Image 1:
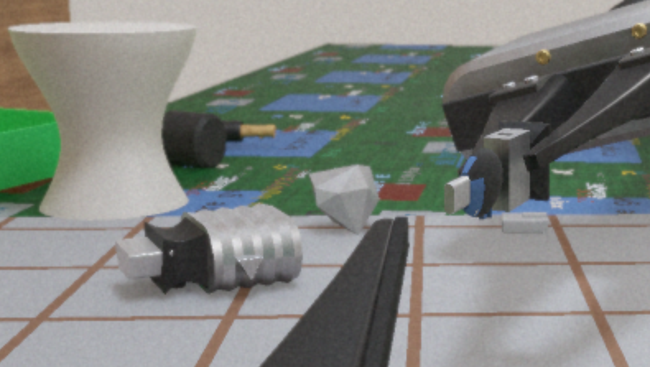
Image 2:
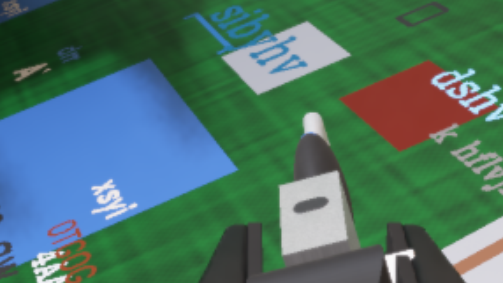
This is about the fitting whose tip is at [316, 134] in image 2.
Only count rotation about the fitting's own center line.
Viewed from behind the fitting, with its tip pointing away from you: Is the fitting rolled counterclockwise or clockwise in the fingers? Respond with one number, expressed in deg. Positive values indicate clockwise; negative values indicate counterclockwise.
-17
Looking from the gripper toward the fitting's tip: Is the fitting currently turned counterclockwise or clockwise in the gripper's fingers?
Counterclockwise
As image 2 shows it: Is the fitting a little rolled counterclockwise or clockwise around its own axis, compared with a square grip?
Counterclockwise
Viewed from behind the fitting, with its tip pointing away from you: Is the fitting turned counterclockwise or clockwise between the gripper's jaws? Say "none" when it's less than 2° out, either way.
Counterclockwise
